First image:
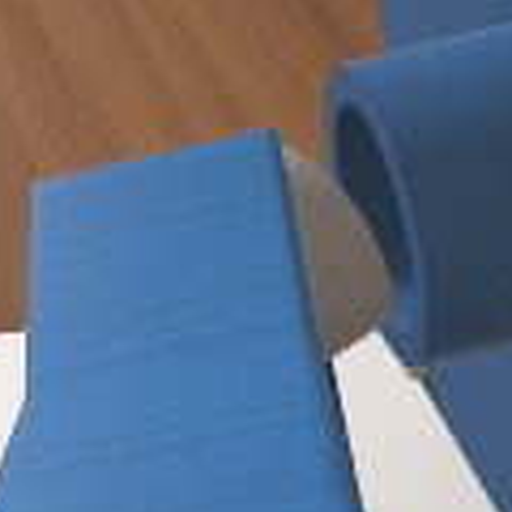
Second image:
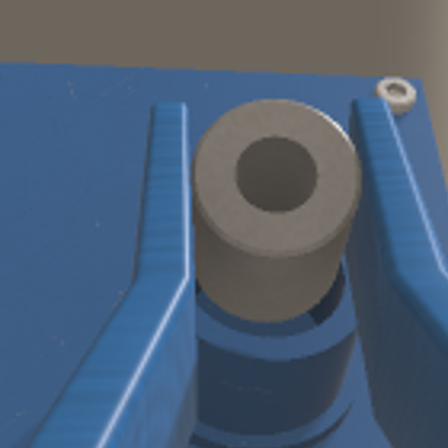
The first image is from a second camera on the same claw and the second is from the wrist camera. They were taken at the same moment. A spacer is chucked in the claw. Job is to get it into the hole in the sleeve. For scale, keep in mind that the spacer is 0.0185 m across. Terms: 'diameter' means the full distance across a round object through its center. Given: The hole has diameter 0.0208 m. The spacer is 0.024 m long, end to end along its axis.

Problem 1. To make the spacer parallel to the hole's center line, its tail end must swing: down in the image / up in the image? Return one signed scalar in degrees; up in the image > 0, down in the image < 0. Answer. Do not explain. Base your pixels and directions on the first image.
17

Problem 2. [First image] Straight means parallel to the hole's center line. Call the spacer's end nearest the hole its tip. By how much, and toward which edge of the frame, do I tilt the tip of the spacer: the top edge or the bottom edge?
17° toward the bottom edge

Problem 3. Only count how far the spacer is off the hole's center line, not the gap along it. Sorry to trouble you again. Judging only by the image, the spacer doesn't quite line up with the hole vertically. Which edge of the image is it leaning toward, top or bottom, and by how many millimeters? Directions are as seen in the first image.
Bottom, 1 mm

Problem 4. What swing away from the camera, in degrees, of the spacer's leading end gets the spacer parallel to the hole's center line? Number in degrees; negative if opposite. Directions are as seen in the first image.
-13

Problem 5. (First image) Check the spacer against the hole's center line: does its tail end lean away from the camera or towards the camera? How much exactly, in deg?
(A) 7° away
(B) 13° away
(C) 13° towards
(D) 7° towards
C
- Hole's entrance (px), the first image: (372, 216)
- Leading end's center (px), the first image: (322, 238)
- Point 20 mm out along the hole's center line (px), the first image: (152, 270)
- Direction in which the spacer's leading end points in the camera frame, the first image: [0.83, -0.49, 0.27]
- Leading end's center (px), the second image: (264, 250)
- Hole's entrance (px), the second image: (263, 270)
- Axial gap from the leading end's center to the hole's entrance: 5 mm
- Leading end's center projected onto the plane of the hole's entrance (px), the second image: (259, 274)
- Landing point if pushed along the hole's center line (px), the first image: (375, 225)

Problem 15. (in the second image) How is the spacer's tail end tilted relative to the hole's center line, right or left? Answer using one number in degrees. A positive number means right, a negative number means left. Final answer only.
-1

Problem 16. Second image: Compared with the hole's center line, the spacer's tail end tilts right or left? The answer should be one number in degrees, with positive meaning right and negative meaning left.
-1
